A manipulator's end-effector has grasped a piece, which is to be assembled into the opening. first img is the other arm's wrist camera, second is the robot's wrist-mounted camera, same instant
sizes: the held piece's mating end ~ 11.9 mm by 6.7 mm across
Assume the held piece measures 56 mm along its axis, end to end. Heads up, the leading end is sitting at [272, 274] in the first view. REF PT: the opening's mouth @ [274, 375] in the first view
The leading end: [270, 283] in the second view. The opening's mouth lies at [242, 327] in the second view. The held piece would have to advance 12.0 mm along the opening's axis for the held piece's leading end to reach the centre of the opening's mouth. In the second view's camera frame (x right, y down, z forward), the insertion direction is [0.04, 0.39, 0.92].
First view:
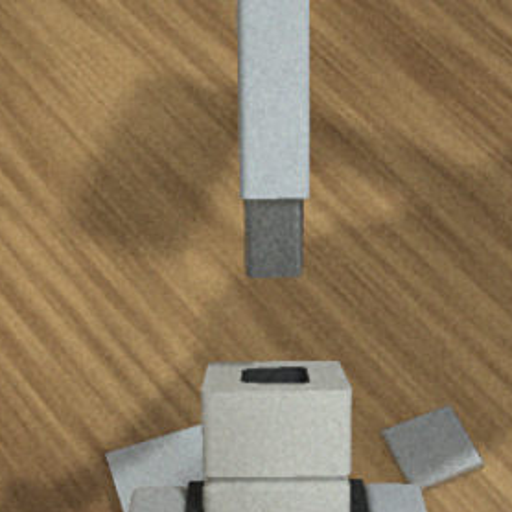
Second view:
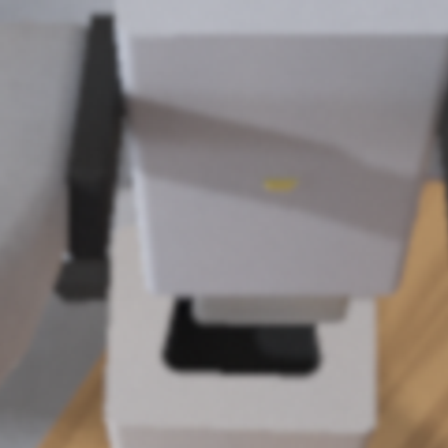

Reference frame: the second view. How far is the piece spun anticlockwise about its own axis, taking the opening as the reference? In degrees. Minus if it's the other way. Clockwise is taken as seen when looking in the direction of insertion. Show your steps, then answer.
Across its leading end, its midline runs from [199, 283] to [341, 283]
Matched to the opening, that would run from [199, 281] to [341, 285]
So it's rolled about 2° anticlockwise
Final answer: 2
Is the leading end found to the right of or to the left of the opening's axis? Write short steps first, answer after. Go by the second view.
Leading end at [270, 283], opening at [242, 327]
Gap along the axis ≈ 12.0 mm
Pushed straight in, it lands at [267, 326]
Its miss has a component of 25.6 px to the right
Scale that way ≈ 12.01 px/mm
Offset = 25.6 / 12.01 = 2.1 mm
Final answer: Right
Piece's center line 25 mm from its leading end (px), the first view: [271, 53]
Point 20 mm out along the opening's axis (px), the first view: [273, 206]
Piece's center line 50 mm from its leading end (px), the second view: [285, 19]
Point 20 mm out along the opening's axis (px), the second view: [243, 251]
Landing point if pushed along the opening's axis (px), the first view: [273, 372]
